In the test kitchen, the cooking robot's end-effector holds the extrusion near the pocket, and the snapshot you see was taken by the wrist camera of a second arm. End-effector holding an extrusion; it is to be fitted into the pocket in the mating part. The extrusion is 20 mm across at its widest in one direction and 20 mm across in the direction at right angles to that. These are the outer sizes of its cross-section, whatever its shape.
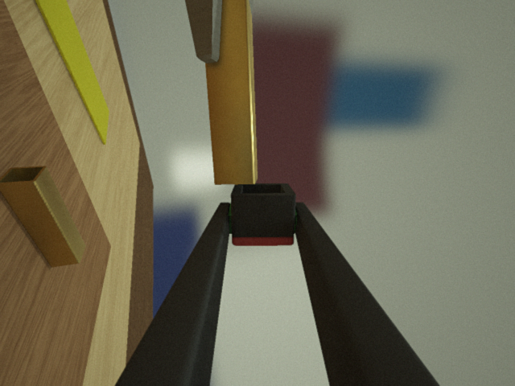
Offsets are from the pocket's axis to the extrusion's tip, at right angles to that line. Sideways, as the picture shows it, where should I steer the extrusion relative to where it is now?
Further right
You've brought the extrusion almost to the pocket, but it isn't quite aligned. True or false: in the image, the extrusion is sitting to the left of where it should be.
True
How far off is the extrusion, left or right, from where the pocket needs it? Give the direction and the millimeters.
13 mm left
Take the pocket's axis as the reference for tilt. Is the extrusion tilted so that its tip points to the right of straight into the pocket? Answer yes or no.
yes
